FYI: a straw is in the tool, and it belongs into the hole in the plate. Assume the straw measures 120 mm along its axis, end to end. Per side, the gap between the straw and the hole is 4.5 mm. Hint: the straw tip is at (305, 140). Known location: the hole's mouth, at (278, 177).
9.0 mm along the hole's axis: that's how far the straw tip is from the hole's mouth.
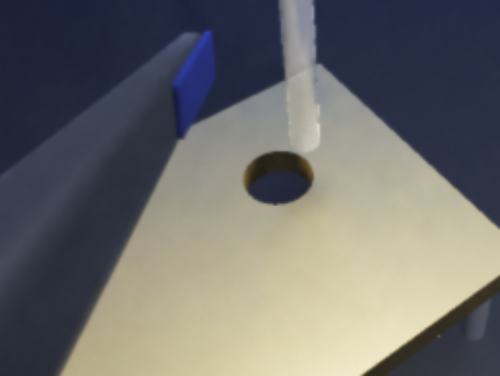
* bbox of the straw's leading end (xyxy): [290, 130, 320, 151]
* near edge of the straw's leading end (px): (306, 151)
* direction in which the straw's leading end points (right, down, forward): [-0.02, 0.72, 0.69]
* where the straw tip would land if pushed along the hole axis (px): (307, 169)
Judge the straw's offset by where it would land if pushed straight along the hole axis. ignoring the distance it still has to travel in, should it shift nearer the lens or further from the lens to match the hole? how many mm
nearer the lens, 1.5 mm
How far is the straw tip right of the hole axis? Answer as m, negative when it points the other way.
0.0062
